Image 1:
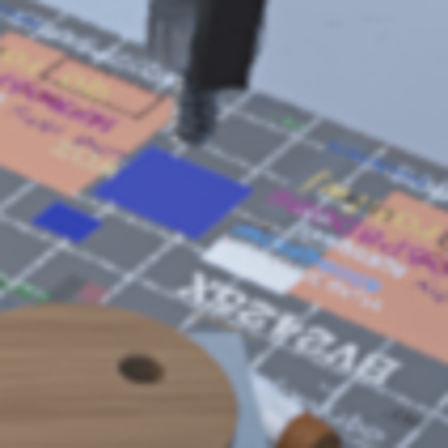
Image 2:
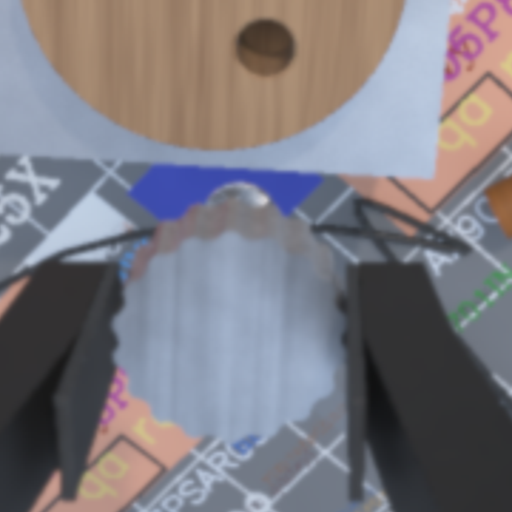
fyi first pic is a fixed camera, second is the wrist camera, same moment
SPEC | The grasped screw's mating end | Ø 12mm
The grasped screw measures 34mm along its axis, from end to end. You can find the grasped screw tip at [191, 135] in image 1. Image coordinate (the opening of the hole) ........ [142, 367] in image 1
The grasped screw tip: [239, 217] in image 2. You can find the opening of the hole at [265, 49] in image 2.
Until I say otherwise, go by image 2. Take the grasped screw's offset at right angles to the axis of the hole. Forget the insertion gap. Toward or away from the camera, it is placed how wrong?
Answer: Too far away from the camera
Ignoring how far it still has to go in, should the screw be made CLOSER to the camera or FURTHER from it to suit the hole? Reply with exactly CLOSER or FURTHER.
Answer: CLOSER
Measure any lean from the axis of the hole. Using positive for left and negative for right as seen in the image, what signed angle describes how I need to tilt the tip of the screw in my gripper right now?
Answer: -2.2°
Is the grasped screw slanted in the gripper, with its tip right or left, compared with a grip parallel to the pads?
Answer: left
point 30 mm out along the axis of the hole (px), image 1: [156, 275]
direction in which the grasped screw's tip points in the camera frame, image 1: [-0.03, 0.76, 0.65]
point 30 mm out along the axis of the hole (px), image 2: [256, 97]
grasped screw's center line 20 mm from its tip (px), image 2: [235, 282]
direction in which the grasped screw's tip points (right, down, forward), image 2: [-0.04, -0.25, 0.97]
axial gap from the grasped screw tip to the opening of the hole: 72.2 mm
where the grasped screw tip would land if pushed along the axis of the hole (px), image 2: [264, 65]
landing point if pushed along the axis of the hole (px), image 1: [156, 367]
